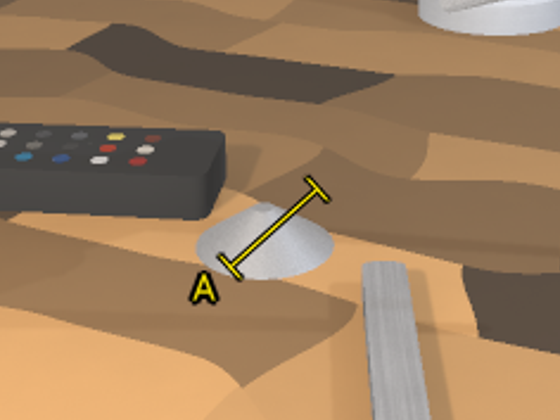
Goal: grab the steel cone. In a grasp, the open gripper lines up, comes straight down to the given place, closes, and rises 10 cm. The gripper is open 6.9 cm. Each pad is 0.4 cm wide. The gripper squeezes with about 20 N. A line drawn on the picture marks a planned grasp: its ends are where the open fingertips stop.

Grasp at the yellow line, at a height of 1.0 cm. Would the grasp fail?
Yes.
